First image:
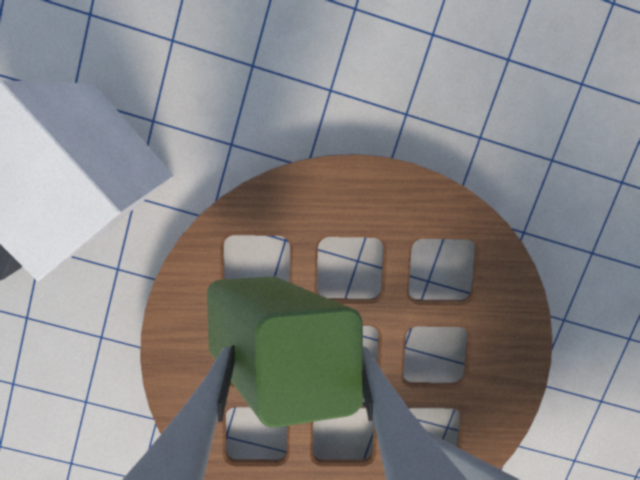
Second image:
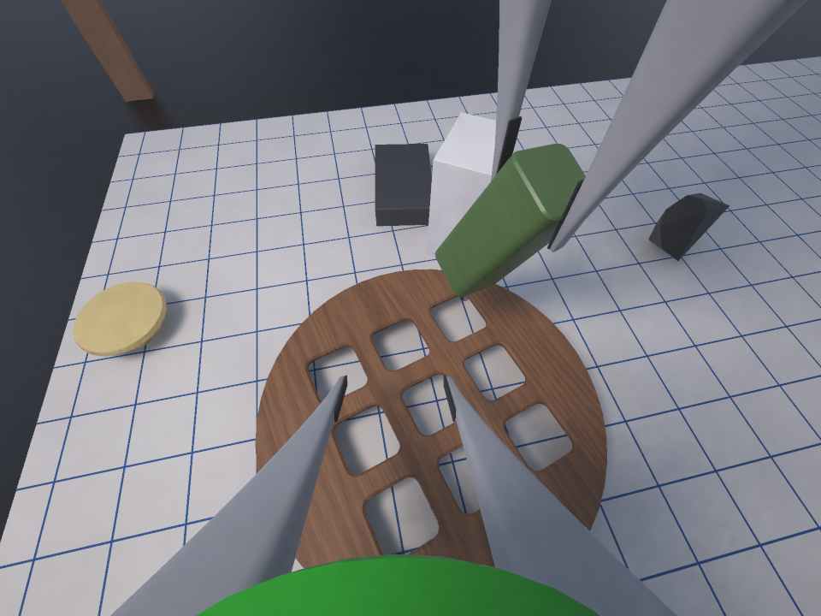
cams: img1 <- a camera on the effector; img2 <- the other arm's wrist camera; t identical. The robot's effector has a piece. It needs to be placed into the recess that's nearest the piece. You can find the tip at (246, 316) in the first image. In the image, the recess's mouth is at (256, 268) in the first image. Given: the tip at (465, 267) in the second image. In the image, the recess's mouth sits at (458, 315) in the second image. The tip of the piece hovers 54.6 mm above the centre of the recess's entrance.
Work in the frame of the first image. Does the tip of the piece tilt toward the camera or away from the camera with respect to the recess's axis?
Away
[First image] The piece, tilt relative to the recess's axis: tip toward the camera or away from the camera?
Away
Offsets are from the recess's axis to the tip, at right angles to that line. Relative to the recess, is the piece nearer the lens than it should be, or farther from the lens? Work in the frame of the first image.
Farther
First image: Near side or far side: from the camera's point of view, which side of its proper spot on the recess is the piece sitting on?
Far side
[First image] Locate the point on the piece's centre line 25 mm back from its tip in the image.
(262, 329)
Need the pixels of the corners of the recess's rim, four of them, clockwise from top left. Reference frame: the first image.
(222, 235), (290, 237), (289, 300), (223, 299)
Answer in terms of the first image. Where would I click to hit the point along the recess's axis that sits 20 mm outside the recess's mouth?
(253, 281)
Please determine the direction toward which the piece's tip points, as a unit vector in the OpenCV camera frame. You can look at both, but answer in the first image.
[-0.34, -0.05, 0.94]
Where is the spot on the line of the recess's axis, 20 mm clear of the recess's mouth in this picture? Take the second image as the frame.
(462, 299)
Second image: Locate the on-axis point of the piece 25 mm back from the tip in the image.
(487, 246)
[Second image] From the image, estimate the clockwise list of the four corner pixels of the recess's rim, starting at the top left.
(427, 307), (465, 290), (490, 324), (450, 343)
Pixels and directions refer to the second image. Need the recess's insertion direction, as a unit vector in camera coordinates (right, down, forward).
[-0.01, 0.52, 0.85]
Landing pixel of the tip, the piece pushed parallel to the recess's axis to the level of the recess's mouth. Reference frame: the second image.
(454, 317)
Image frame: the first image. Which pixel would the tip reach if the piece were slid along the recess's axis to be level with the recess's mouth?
(256, 274)
